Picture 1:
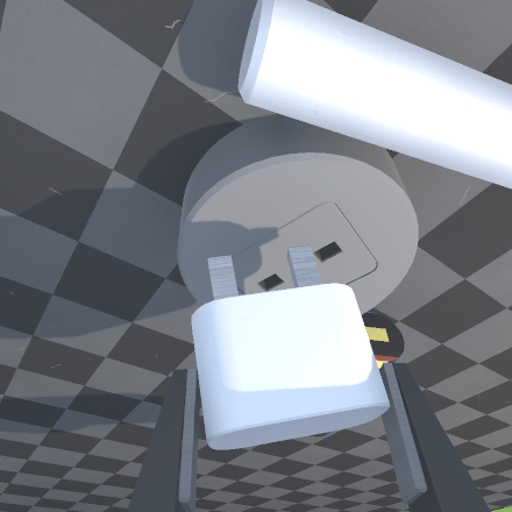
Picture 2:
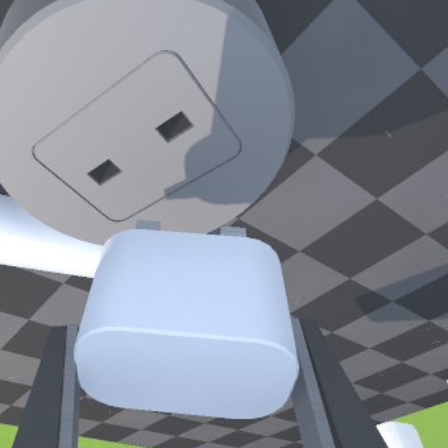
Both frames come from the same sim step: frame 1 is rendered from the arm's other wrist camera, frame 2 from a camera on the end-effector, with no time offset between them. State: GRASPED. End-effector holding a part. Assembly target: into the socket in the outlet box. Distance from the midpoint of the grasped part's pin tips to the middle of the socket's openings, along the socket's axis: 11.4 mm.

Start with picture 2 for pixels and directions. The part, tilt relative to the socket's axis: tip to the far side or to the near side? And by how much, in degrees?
Far side, 13.3°
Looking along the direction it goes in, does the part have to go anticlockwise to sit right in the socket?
Yes
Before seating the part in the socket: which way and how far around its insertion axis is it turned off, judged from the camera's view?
clockwise 37.8°
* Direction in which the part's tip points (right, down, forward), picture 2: [0.10, -0.66, 0.75]
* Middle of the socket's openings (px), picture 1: (298, 268)
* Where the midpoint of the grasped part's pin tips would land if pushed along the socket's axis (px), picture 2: (186, 198)
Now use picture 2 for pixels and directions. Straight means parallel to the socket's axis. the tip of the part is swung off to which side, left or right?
right
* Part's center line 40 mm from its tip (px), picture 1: (290, 394)
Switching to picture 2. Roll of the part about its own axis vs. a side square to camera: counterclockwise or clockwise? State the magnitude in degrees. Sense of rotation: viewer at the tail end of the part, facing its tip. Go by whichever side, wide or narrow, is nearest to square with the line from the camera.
Clockwise, 2.4°
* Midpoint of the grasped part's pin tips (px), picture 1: (259, 254)
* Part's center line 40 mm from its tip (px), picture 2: (184, 344)
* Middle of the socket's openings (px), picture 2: (138, 151)
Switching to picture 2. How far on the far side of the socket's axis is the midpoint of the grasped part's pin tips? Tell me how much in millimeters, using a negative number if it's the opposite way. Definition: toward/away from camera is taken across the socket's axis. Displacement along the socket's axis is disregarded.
+18
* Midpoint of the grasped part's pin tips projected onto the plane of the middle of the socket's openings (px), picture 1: (257, 227)
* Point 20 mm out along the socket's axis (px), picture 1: (304, 315)
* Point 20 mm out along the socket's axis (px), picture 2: (141, 208)
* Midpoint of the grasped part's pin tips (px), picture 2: (190, 229)
